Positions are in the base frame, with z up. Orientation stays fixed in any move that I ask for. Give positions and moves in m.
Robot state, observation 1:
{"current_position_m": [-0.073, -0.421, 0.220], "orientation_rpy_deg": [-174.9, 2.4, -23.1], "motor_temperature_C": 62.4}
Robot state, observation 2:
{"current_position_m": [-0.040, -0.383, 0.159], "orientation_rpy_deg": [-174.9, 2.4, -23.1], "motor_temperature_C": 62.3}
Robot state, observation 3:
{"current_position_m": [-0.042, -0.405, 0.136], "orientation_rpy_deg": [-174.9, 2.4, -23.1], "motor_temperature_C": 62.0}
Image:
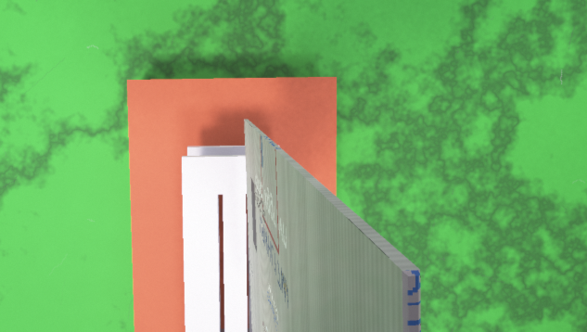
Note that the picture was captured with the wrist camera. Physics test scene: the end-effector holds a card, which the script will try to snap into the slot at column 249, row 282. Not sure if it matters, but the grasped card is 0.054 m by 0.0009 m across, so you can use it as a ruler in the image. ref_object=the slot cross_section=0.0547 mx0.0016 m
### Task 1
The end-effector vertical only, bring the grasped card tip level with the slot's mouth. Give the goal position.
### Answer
[-0.042, -0.405, 0.117]
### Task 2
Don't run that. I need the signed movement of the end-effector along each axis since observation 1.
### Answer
[0.031, 0.016, -0.084]
